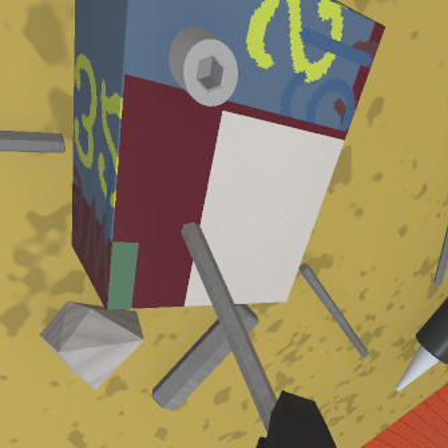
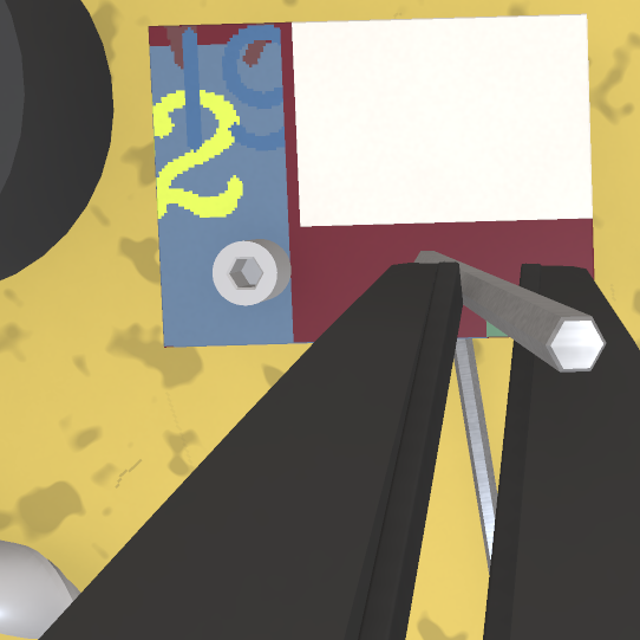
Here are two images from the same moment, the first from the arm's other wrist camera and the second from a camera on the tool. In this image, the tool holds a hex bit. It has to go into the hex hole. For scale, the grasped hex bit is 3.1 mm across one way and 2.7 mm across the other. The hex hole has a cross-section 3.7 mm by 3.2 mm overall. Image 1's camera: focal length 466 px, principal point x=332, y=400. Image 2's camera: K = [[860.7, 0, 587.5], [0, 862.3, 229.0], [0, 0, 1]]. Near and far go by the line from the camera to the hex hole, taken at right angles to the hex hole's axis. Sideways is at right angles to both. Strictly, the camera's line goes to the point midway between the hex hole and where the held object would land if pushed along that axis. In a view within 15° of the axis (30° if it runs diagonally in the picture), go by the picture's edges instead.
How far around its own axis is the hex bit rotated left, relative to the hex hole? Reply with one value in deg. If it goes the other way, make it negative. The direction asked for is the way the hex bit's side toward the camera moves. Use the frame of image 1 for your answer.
-2.8
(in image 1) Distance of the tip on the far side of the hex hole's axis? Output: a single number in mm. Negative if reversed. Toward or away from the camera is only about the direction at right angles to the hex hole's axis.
12.6
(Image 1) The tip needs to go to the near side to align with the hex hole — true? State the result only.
yes
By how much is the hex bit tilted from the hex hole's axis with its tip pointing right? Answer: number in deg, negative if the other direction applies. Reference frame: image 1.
13.9
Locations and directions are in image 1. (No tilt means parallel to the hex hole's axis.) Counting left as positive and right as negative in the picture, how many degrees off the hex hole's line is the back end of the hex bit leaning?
13.9°
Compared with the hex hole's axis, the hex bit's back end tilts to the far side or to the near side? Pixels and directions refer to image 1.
far side
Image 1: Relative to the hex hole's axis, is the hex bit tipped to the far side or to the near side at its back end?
far side
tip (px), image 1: x=190, y=228
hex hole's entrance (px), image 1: x=211, y=74
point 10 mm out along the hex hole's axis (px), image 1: x=248, y=105
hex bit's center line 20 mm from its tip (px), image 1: x=237, y=335
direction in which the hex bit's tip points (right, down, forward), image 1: [-0.42, -0.87, 0.26]
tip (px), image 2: x=427, y=262
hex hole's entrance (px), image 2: x=244, y=273
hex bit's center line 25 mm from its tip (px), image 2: x=462, y=282
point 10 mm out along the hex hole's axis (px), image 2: x=206, y=282
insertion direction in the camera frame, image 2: [0.00, -0.04, 1.00]
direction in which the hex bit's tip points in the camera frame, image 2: [-0.30, -0.03, 0.95]
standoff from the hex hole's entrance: 0.5 mm
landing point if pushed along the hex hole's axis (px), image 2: x=427, y=262
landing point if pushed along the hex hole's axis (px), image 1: x=188, y=226
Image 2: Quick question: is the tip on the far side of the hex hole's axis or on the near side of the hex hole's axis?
near side
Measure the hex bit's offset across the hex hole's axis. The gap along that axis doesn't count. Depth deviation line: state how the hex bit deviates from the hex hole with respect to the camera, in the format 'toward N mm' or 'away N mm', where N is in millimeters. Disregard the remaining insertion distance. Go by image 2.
toward 20.3 mm
